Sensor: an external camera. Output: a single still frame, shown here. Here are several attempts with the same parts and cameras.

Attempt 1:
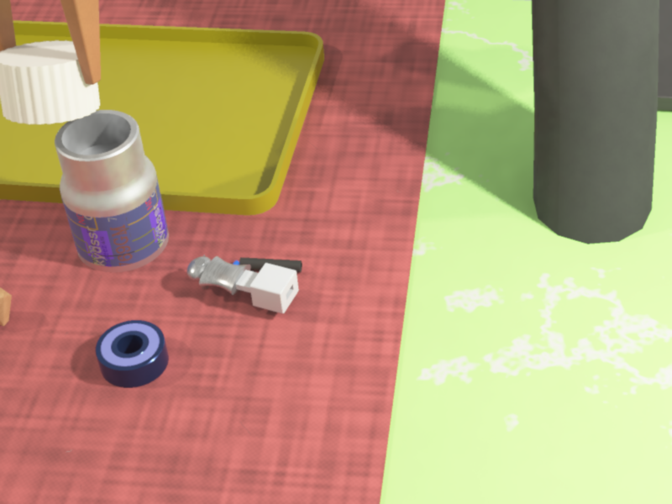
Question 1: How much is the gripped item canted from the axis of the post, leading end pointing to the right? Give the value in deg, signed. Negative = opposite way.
-7

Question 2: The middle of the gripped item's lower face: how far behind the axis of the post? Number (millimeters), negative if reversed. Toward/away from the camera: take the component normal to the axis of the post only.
+15.3

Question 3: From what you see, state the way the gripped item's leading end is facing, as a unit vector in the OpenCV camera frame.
[0.03, 0.91, 0.41]

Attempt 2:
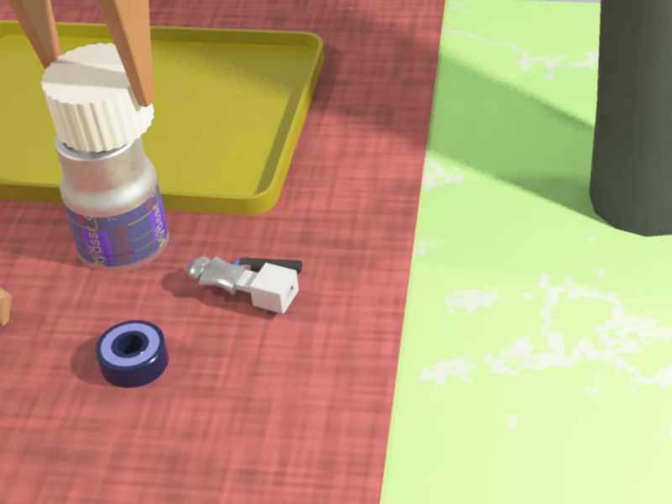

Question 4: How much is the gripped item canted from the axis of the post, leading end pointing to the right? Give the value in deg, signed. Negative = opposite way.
+2

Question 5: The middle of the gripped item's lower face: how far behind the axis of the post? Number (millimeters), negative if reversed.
-8.9

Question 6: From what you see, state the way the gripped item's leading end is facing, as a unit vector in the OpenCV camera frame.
[0.10, 0.71, 0.70]

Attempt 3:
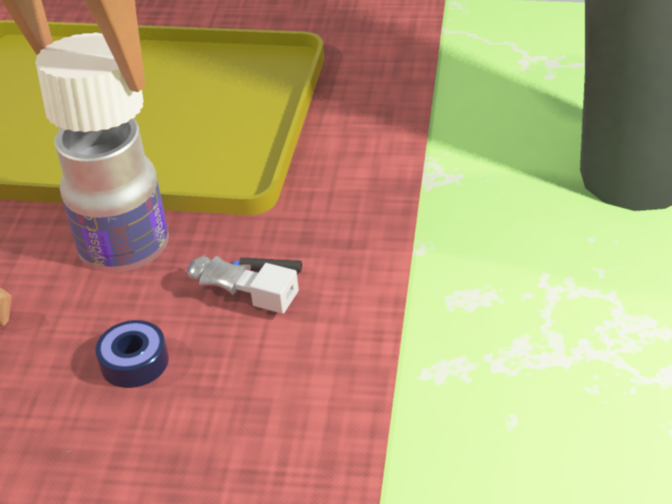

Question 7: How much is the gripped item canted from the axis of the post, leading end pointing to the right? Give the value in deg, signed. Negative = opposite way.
-4

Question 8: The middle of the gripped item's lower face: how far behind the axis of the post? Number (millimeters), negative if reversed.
+2.2

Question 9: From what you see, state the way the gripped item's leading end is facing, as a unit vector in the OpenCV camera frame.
[0.03, 0.81, 0.59]

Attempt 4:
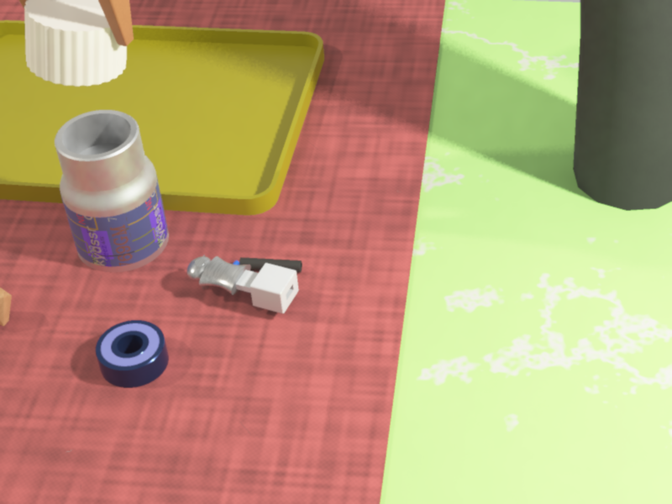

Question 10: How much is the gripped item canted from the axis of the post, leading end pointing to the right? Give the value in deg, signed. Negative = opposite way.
-12

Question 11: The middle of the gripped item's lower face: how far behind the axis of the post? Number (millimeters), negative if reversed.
+12.1

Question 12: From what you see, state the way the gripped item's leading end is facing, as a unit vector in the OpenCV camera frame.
[-0.12, 0.80, 0.59]

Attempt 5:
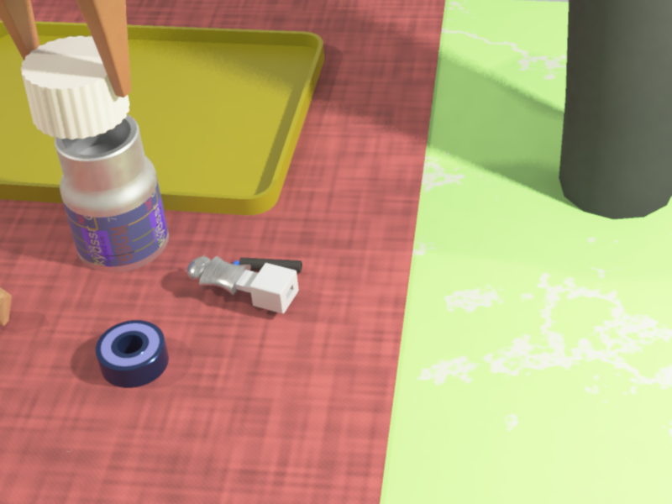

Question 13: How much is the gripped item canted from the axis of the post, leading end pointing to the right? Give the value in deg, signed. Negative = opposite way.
-2

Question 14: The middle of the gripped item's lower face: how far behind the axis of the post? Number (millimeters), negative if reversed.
+4.9

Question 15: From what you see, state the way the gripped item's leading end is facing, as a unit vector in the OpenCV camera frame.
[0.04, 0.76, 0.65]

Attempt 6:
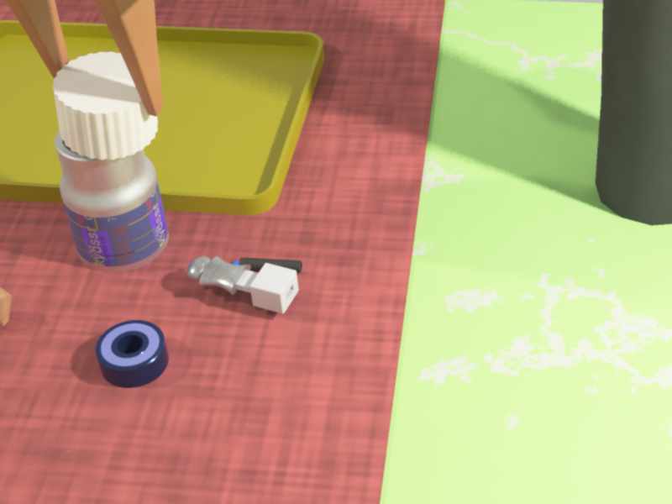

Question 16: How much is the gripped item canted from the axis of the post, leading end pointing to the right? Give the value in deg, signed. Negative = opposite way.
-5

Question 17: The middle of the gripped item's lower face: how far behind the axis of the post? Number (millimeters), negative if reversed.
-4.2

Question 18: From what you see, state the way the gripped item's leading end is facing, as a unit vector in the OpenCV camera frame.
[-0.04, 0.70, 0.72]

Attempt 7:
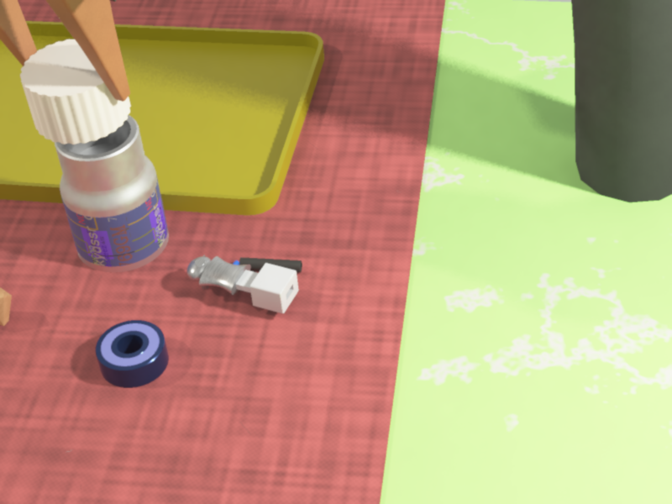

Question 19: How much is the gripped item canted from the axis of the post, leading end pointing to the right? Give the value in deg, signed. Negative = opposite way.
+1

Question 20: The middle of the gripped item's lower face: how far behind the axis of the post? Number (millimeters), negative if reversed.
+4.8

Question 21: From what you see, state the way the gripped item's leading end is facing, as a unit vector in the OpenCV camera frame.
[0.08, 0.72, 0.69]

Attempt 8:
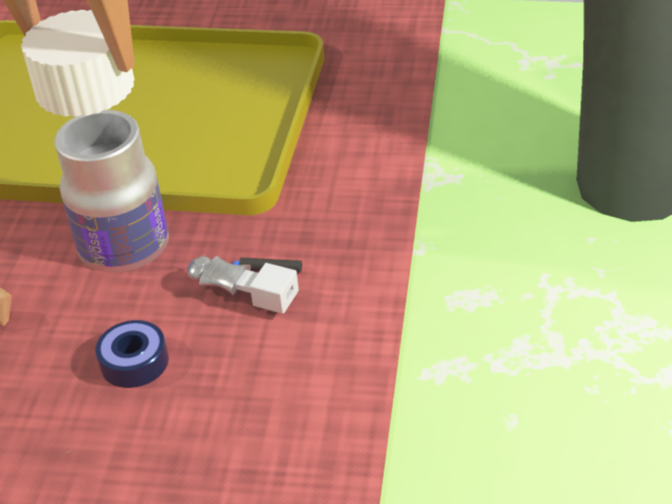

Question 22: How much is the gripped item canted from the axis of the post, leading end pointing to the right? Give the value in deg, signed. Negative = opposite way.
0

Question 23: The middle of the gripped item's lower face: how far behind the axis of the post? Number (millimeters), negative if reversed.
0.0

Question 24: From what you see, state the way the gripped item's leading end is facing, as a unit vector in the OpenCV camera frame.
[0.07, 0.74, 0.67]
